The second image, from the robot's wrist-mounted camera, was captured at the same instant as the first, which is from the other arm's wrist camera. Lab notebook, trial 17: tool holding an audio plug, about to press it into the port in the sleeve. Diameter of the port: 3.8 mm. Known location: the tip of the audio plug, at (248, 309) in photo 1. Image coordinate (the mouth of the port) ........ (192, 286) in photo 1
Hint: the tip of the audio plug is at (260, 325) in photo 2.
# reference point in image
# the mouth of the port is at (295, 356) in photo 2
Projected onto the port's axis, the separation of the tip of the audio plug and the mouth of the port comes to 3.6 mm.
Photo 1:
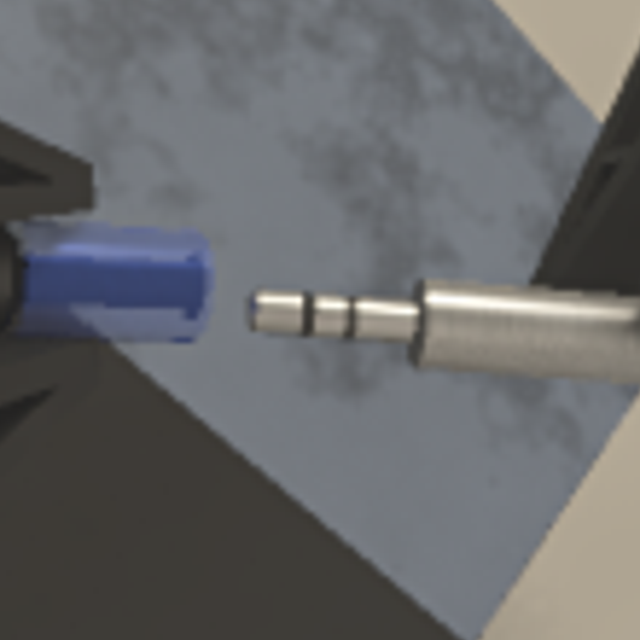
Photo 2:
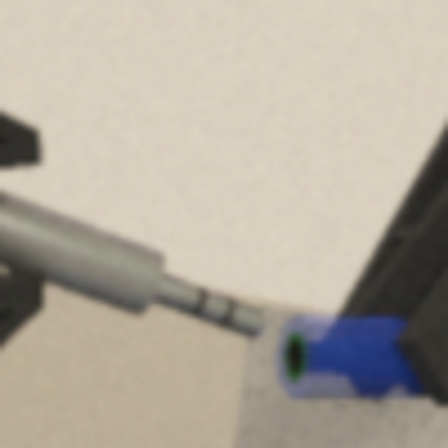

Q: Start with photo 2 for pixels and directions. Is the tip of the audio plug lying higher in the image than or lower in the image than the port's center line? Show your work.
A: Tip at (260, 325), port at (295, 356)
Gap along the axis ≈ 3.6 mm
Pushed straight in, it lands at (289, 326)
Its miss has a component of 30.0 px toward the top of the picture
Scale that way ≈ 9.16 px/mm
Offset = 30.0 / 9.16 = 3.3 mm
Answer: Higher
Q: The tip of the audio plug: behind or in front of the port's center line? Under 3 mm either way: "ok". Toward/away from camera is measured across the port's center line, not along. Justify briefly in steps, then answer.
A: Photo 2: tip at (260, 325), port at (295, 356)
Photo 1: tip at (248, 309), port at (192, 286)
Let g be the gap along the axis, d the offset away from photo 2's camera, and s the offset downward in photo 2
s ≈ -3.3 mm
In photo 2 it looks 3.9 mm out along the axis: 0.88 g + 0.48 d + 0.01 s = 3.9
In photo 1 it looks 1.7 mm across the axis (down is positive): 1.0 d - 0.05 s = 1.7
Solving: g = 3.6 mm, d = 1.5 mm
Answer: ok
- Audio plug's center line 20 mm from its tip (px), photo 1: (487, 328)
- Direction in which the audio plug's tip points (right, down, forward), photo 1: [-0.97, -0.10, -0.21]
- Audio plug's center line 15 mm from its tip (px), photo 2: (140, 280)
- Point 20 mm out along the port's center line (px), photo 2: (126, 353)
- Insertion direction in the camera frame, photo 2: [0.88, 0.11, 0.45]
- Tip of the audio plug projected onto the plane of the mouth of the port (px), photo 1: (206, 308)
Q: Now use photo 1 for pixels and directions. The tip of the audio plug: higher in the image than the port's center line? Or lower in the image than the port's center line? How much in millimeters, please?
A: 1.7 mm lower
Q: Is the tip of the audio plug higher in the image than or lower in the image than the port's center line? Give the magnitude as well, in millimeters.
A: 1.7 mm lower
